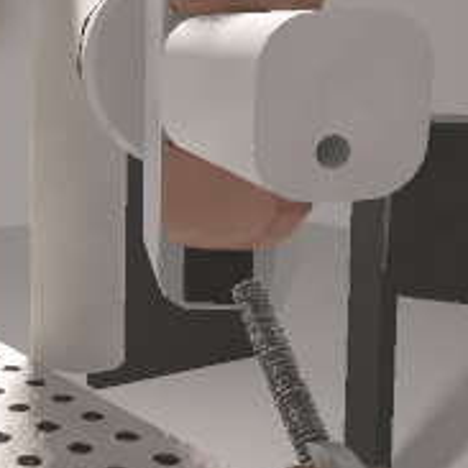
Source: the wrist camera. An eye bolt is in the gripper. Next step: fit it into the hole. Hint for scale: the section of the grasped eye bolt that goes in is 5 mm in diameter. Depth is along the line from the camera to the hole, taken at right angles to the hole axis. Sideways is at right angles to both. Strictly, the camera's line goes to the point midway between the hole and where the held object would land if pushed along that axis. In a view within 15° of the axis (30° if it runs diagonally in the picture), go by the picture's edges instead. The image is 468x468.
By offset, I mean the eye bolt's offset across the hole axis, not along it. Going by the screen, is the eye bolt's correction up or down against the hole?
The correction is up on the screen.
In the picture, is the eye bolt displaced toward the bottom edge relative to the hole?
Yes
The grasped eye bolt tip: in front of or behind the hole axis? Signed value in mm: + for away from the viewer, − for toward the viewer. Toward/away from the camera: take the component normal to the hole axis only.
-1.0
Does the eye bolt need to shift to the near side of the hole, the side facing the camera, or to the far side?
far
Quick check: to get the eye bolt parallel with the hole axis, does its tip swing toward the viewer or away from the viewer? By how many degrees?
22.9° away
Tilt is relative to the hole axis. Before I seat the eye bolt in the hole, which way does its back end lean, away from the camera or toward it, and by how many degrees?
Away from the camera, by 22.9 degrees.
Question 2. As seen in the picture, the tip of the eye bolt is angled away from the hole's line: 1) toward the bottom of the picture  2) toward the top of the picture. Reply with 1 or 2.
2
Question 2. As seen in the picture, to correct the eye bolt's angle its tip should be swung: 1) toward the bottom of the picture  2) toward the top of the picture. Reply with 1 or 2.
1
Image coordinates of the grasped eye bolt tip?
(247, 288)
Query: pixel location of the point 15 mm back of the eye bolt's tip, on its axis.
(284, 377)
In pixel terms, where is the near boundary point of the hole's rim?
(318, 144)
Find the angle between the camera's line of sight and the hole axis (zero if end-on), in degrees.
29.5
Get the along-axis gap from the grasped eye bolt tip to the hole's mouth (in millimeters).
1.4
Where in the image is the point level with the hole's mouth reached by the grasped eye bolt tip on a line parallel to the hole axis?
(243, 285)
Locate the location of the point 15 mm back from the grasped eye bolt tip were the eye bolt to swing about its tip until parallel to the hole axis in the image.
(292, 326)
